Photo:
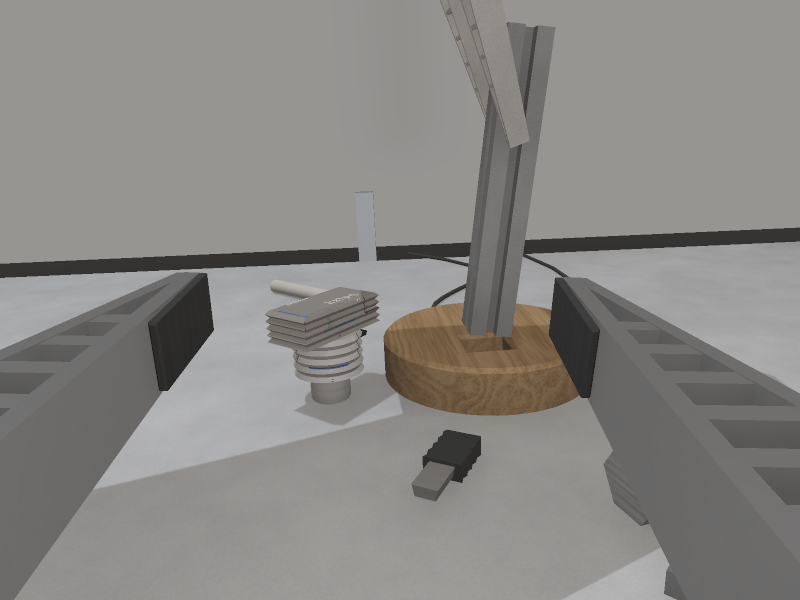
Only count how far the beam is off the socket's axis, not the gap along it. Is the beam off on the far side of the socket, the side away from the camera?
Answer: Yes

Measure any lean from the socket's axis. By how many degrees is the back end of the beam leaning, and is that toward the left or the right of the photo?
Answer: 7°, toward the right.
